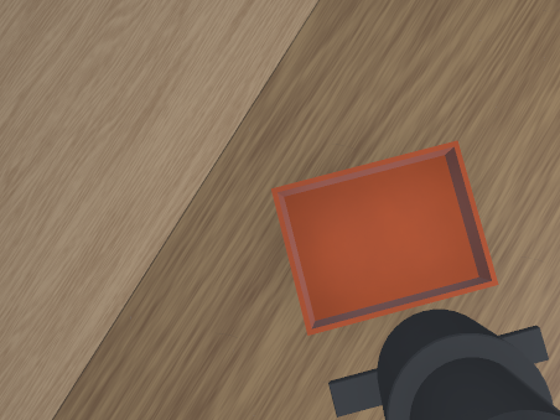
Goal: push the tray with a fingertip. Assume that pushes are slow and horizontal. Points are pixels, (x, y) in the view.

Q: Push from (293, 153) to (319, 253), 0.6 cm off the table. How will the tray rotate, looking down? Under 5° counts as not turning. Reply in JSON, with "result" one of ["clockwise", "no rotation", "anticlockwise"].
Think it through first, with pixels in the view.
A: In the view, it goes mostly down.
The center of mass is at (381, 236).
The push's line passes left of the center of mass.
Pushing down, left of the center of mass, turns it counterclockwise.
Answer: {"result": "anticlockwise"}
